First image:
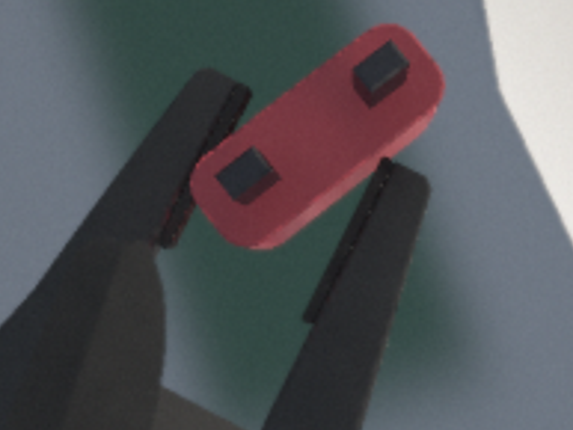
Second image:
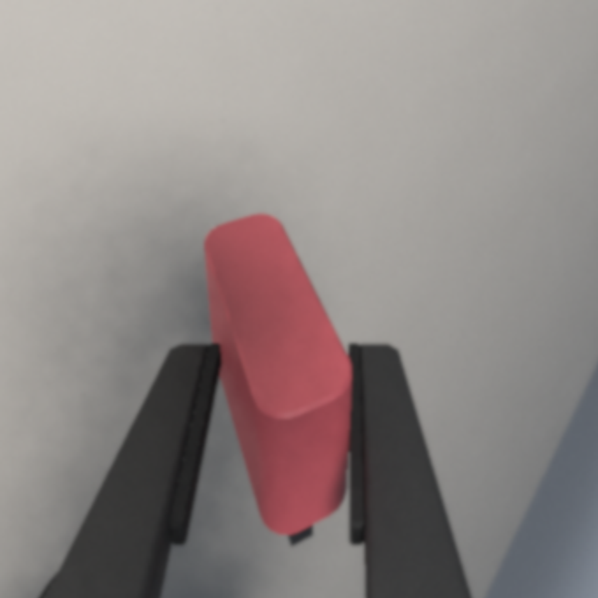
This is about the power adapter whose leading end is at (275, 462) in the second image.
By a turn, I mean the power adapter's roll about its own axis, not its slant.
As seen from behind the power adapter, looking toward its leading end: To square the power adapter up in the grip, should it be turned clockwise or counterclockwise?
clockwise
